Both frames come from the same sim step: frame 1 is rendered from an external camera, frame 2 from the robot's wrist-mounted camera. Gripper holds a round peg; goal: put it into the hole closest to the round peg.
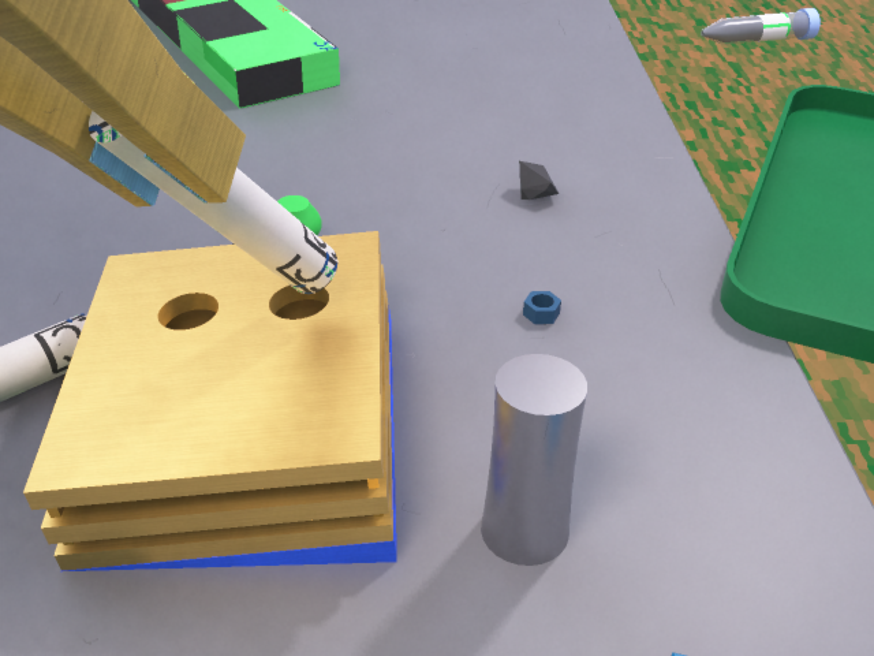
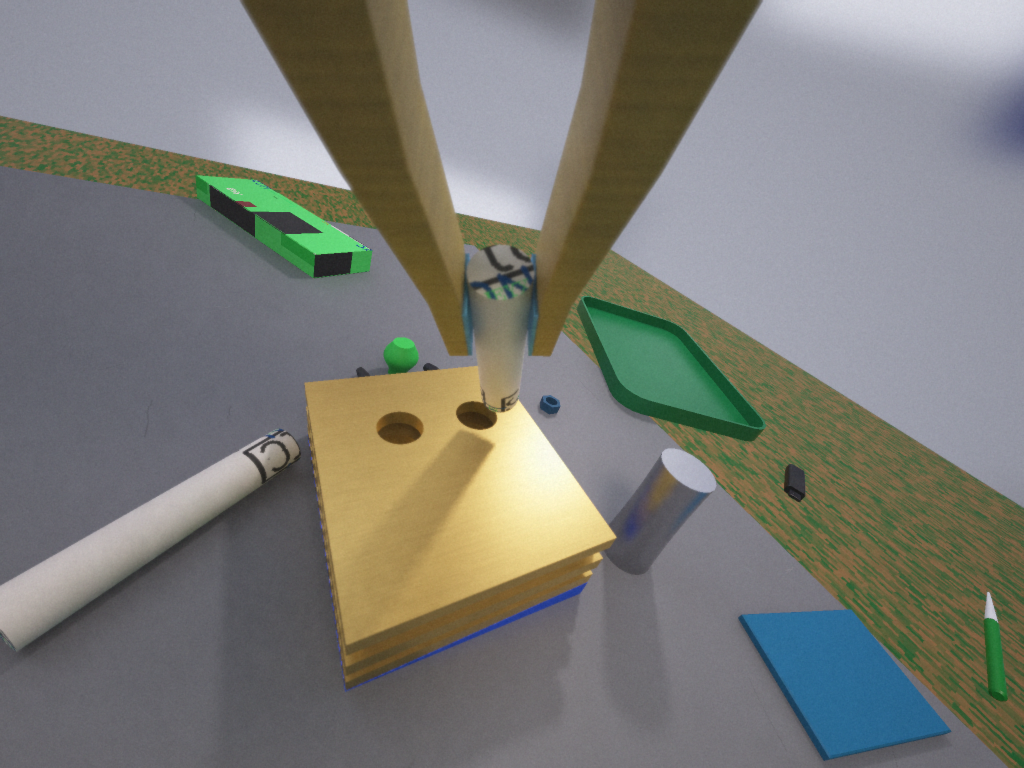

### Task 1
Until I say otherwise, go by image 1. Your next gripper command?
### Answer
Swing the round peg's rear end 27° to the right and 21° further from the camera, pivoting on its tip. Shift the round peg 6.7 mm to the left and 4.7 mm further from the camera. Then slide it straight in.
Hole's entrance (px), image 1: (299, 300)
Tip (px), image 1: (314, 269)
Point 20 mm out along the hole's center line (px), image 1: (288, 250)
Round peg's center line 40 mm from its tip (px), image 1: (239, 209)
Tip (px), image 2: (500, 394)
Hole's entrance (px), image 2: (476, 414)
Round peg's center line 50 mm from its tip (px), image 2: (500, 344)
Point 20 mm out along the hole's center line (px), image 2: (484, 382)
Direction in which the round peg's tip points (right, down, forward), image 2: [-0.01, 0.41, 0.91]
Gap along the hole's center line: 14.4 mm
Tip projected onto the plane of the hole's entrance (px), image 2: (493, 417)
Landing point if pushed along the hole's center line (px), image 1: (320, 305)
